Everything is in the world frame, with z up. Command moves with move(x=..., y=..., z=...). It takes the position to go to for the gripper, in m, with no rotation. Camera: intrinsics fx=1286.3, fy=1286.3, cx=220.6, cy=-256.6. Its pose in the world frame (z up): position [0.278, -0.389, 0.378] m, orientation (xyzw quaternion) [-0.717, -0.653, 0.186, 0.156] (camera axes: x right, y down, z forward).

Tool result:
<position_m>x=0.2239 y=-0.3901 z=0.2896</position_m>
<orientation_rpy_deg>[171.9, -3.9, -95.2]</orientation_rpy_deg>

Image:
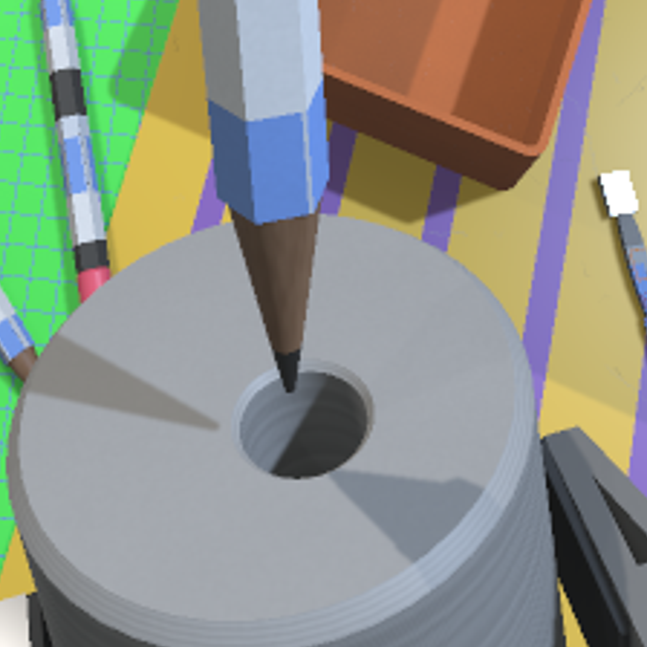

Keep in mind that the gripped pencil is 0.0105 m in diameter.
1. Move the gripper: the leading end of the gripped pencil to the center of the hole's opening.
move(x=0.2263, y=-0.3893, z=0.2807)
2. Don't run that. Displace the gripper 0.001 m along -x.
move(x=0.2229, y=-0.3901, z=0.2896)
